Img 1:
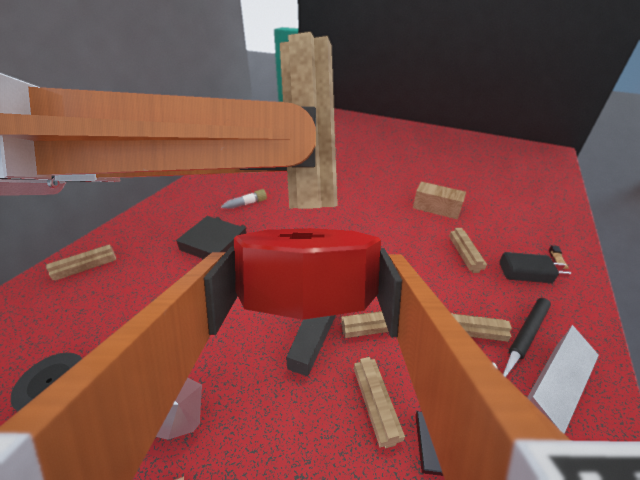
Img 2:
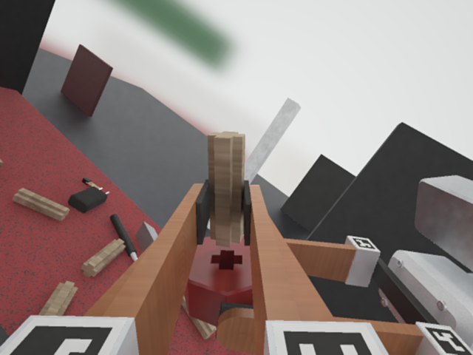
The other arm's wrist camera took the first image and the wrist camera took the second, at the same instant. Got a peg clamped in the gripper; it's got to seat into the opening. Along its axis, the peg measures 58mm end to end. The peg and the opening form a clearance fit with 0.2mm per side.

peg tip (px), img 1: [313, 207]
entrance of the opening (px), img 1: [301, 235]
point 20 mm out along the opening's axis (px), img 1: [301, 182]
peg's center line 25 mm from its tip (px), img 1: [310, 138]
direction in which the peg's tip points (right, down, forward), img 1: [0.04, 0.99, 0.13]
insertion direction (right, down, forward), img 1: [-0.01, 0.99, 0.13]
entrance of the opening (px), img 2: [226, 259]
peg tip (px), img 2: [226, 237]
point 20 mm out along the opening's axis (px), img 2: [226, 226]
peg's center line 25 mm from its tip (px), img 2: [226, 196]
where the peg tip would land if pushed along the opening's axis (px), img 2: [226, 254]
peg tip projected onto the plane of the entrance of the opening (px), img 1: [313, 235]

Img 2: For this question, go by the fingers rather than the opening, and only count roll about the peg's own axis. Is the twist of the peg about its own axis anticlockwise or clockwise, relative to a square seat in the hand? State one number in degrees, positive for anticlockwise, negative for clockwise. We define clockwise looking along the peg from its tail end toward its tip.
-12

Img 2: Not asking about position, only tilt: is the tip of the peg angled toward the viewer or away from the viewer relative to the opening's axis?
away

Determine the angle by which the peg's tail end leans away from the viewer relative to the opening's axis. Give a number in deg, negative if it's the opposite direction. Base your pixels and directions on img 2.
-3

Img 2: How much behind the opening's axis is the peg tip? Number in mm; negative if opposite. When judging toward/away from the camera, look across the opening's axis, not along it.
4.6

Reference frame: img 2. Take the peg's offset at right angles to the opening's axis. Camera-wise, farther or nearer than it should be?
Farther

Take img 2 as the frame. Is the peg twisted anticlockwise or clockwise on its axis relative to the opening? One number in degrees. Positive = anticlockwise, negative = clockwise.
-12
